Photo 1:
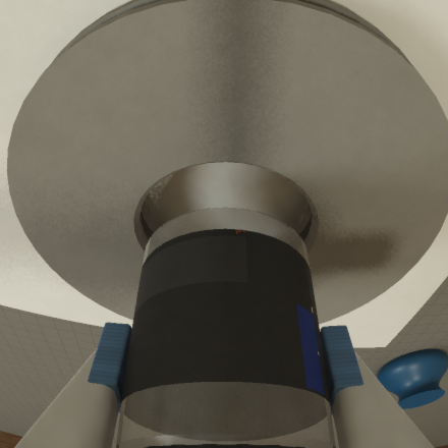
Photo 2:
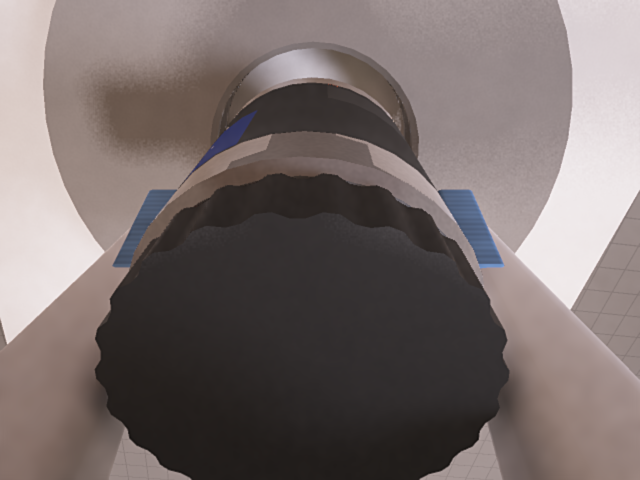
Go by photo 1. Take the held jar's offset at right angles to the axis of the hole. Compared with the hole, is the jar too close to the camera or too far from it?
Too close
